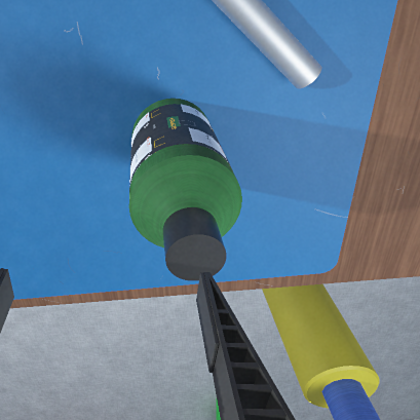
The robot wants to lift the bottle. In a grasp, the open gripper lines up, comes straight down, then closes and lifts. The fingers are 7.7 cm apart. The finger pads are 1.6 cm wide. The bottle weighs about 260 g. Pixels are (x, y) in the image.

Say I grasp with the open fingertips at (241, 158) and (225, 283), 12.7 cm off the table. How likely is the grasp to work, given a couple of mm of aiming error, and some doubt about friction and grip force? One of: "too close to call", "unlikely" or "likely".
unlikely
